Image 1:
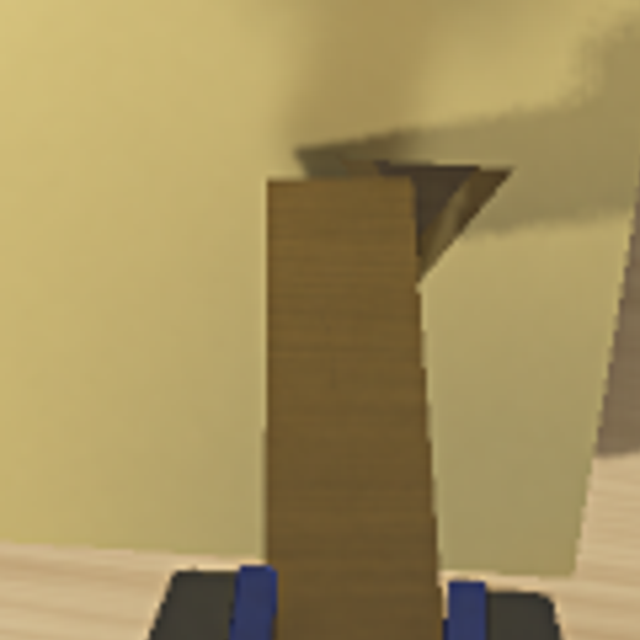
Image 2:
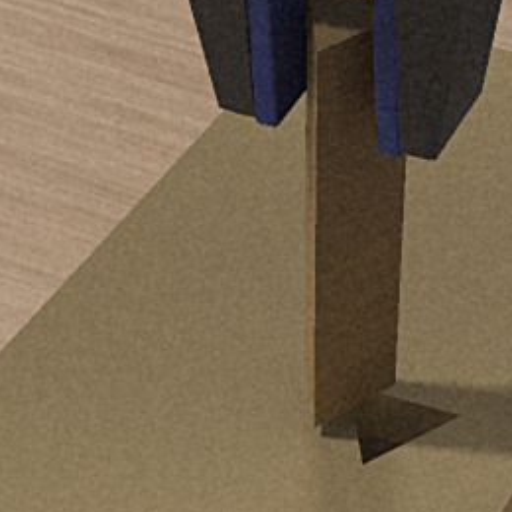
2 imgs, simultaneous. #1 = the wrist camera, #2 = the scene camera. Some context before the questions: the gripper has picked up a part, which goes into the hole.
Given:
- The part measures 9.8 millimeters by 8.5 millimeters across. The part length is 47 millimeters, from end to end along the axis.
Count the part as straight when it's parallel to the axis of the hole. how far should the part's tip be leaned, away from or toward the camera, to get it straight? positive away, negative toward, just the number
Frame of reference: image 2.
-8°
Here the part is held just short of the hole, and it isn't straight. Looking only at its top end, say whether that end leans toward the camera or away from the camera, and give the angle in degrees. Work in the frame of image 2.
Toward the camera, 8°
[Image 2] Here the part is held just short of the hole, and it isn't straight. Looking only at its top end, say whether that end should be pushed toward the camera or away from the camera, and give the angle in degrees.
Away from the camera, 8°
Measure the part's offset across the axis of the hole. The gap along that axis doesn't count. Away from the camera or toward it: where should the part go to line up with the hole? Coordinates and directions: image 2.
Toward it
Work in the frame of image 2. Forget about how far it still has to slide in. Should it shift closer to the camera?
Yes
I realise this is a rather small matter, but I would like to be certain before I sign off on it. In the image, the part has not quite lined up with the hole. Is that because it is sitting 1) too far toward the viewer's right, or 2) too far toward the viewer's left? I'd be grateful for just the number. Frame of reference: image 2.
2
